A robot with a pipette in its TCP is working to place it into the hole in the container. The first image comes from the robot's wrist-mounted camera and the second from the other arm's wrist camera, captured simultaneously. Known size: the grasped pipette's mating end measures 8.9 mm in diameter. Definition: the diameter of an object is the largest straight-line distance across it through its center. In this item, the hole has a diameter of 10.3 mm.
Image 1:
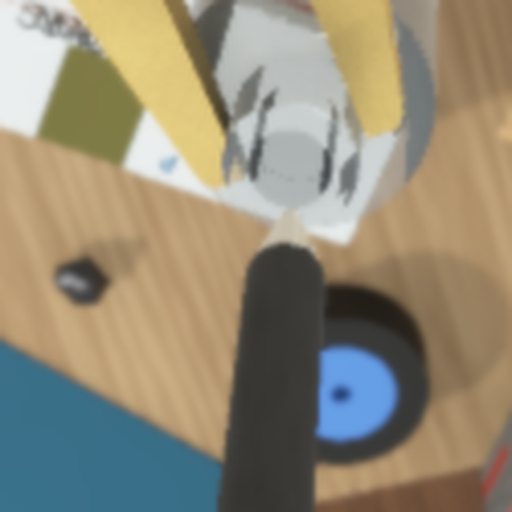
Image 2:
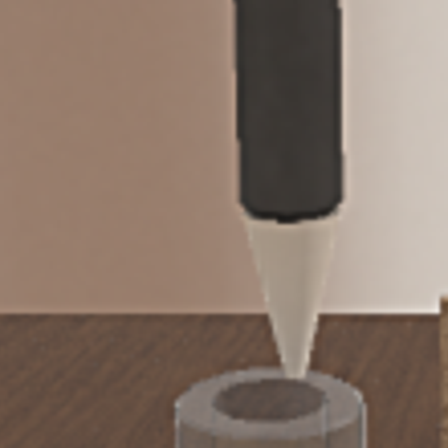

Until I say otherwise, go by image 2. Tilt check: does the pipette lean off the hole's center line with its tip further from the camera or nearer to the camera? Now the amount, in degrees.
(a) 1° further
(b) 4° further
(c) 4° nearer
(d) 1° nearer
c

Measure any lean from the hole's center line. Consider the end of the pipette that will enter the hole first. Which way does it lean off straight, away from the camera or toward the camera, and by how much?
Toward the camera, 4°

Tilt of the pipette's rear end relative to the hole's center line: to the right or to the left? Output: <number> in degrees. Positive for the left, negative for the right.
0

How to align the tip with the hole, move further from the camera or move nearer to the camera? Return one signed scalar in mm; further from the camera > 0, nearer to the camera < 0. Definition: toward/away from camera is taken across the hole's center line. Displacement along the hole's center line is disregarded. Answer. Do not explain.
-5

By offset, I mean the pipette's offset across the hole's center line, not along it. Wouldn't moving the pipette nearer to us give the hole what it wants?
Yes
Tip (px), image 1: (290, 214)
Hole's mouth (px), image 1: (290, 168)
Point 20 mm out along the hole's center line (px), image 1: (278, 238)
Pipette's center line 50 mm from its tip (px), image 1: (271, 442)
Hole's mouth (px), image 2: (269, 400)
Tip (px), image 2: (295, 375)
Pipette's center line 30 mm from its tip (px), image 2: (288, 50)
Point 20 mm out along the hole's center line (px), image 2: (264, 184)
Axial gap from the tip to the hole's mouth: 0 mm
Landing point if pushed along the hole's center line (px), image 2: (295, 377)
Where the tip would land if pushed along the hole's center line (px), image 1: (291, 213)
